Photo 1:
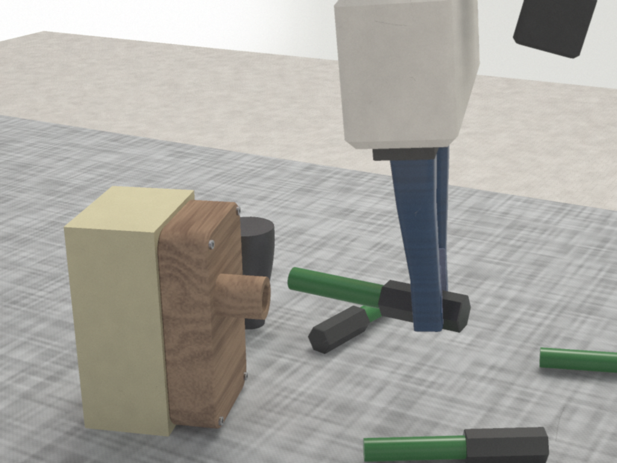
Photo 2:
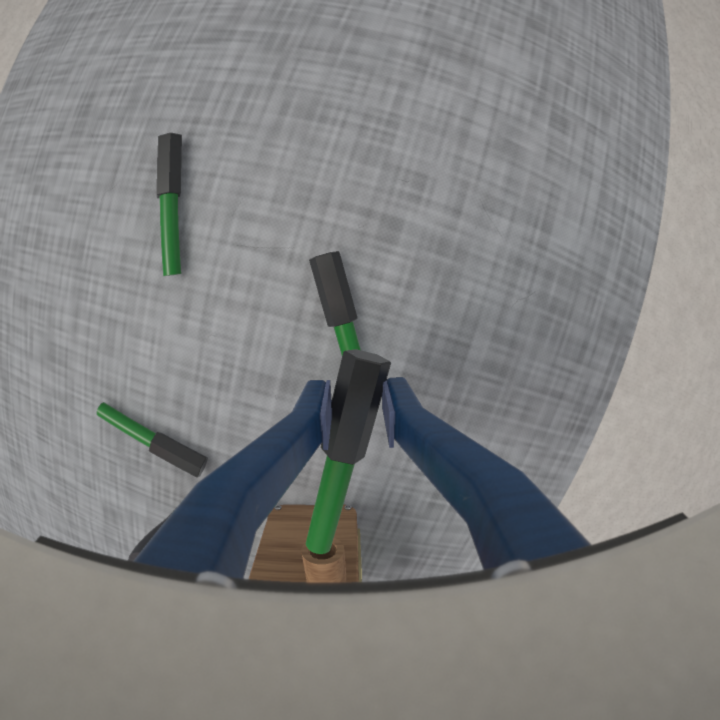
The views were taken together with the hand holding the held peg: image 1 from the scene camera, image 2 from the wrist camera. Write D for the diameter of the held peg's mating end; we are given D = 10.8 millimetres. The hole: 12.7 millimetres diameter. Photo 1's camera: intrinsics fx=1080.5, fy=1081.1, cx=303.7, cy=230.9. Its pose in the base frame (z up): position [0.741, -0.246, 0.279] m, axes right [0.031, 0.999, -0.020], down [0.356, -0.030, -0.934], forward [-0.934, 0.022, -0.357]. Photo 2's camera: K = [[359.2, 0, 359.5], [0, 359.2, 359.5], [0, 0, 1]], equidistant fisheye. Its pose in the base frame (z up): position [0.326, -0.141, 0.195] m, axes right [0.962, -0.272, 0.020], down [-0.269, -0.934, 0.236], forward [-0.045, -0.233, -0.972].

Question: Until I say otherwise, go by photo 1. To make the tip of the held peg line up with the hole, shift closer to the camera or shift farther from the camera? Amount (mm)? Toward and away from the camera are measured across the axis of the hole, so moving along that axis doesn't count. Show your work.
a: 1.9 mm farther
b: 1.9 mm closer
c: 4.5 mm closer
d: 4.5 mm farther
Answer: Photo 1: tip at [293, 278], hole at [265, 298]
Photo 2: tip at [318, 545], hole at [322, 549]
Let g be the gap along the axis, d the offset away from photo 1's camera, and s the offset downward in photo 1
s ≈ -10.1 mm
In photo 1 it looks 11.9 mm out along the axis: 0.97 g + 0.24 d = 11.9
In photo 2 it looks -1.7 mm across the axis (right is positive): -0.84 d + 0.54 s = -1.7
Solving: g = 13.4 mm, d = -4.5 mm
=> d
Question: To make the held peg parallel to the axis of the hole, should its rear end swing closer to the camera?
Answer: No
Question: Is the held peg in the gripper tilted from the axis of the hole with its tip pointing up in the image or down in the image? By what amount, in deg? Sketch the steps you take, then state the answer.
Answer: Tip at [293, 278]
50 mm back along its center line: [392, 299]
If it were straight, that would be at [400, 285]
The difference has a component of 14.1 px down in the image
At about 2.24 px/mm, that's 14.1 / 2.24 = 6.3 mm
Its rear end leans asin(6.3 / 50) = 7° that way, so its tip points up in the image
=> 7° up
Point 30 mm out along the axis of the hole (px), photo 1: [328, 302]
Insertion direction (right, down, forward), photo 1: [-0.98, -0.06, 0.21]
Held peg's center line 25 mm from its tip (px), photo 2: [330, 500]
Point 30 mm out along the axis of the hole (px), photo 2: [316, 499]
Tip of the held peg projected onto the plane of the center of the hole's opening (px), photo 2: [321, 566]
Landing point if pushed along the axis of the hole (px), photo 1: [264, 276]
